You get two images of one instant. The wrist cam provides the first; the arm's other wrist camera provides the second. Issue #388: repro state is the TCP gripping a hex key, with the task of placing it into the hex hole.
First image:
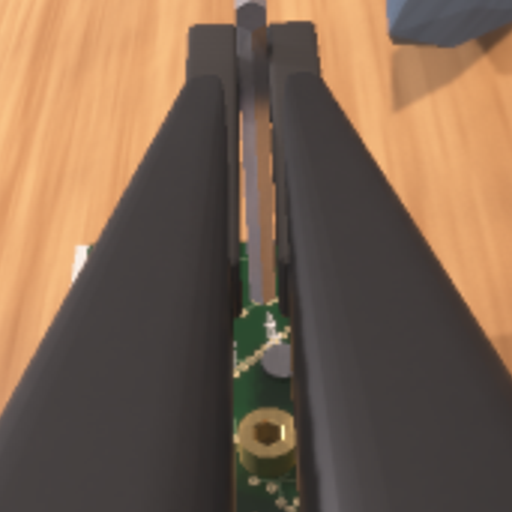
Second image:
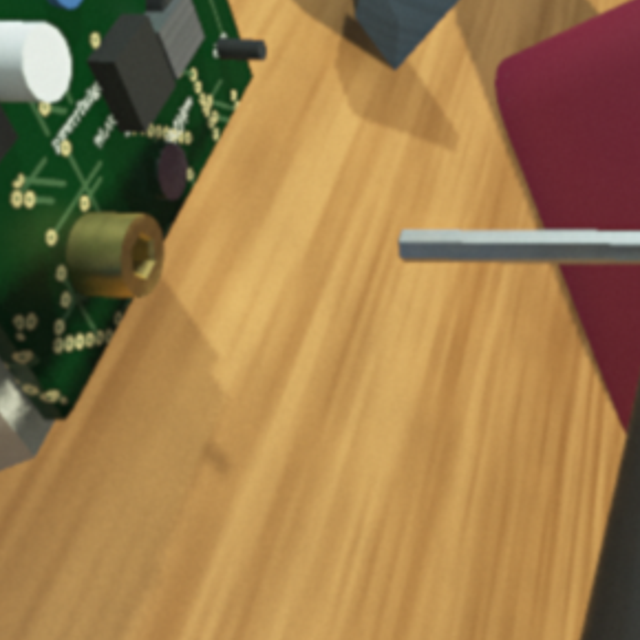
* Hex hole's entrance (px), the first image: (268, 432)
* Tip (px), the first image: (262, 295)
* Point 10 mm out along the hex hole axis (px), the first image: (267, 392)
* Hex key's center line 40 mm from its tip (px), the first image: (252, 42)
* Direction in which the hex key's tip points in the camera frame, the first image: [0.04, 0.83, 0.56]
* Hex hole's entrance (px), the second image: (143, 255)
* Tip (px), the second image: (401, 246)
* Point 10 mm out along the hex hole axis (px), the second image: (234, 259)
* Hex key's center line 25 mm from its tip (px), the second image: (619, 247)
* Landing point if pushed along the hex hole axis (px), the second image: (151, 237)
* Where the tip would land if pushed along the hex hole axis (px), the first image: (265, 418)

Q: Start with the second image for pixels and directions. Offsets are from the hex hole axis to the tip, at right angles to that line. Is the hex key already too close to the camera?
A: No

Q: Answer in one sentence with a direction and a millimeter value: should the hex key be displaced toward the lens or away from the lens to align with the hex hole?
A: It should be displaced 2 mm toward the lens.

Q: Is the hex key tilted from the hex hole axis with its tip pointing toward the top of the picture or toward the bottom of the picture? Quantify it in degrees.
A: Down, 2°

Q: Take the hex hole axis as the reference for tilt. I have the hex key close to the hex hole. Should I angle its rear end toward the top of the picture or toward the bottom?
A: Bottom

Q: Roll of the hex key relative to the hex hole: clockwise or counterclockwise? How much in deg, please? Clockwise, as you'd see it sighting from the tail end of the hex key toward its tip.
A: Unclear from this view: probably between 13° clockwise and 16° counterclockwise. I'd look again from closer, or from another side.

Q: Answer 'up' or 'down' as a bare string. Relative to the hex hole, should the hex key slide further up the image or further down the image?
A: down

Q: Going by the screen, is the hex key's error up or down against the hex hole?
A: The error is up on the screen.
